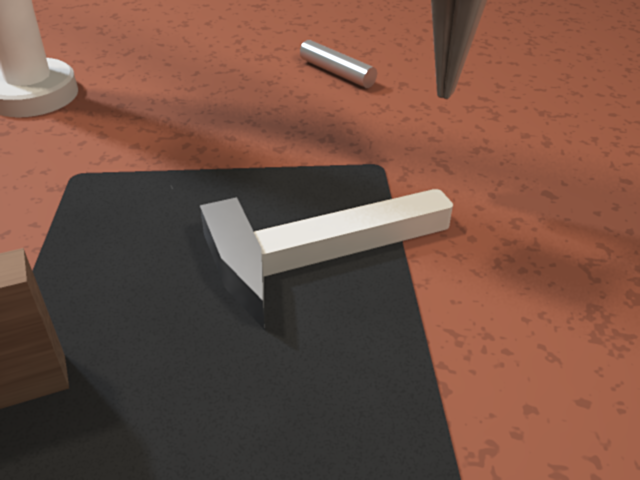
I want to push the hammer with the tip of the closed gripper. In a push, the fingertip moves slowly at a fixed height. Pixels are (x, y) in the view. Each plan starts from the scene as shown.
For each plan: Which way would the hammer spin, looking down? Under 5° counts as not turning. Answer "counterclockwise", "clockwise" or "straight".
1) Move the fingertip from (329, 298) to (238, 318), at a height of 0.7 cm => clockwise
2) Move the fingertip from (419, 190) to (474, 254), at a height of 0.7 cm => clockwise
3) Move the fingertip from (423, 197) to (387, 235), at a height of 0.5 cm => clockwise
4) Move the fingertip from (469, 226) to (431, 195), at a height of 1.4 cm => counterclockwise
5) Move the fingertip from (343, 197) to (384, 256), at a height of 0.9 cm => clockwise
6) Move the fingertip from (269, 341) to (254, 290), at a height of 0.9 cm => straight
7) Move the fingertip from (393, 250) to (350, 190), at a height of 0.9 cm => counterclockwise
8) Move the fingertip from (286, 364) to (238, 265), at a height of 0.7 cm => clockwise
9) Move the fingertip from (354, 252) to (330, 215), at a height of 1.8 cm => counterclockwise
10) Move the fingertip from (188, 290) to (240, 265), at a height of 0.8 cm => counterclockwise
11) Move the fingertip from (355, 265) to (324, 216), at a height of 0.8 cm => counterclockwise
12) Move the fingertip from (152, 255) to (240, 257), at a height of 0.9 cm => straight
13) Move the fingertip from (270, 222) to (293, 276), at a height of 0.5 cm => clockwise
